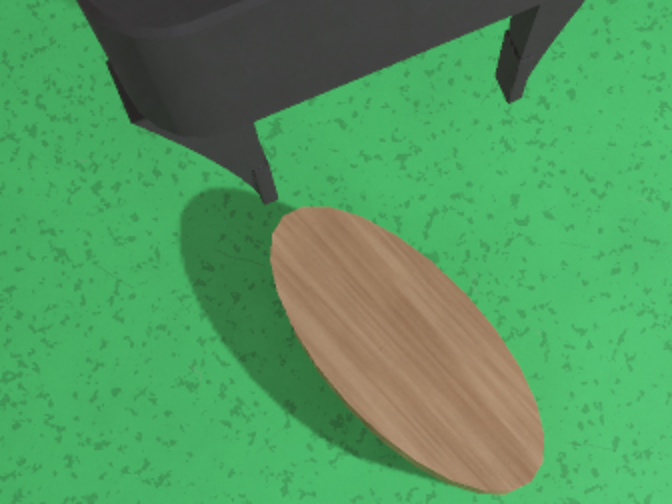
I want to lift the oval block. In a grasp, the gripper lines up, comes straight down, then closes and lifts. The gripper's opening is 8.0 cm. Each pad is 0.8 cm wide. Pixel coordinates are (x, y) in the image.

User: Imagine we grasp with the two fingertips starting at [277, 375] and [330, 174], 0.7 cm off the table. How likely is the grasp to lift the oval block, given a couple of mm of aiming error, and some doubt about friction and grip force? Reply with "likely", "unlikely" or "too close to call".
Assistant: too close to call
